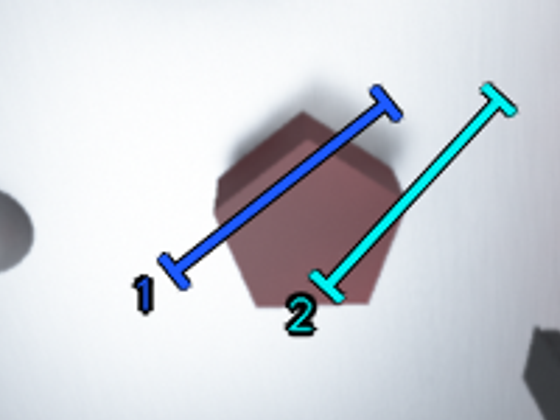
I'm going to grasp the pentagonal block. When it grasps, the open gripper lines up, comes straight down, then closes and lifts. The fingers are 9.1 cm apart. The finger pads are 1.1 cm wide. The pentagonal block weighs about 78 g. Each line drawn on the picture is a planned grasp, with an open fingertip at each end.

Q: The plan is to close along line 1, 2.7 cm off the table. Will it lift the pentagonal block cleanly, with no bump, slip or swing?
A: Yes.
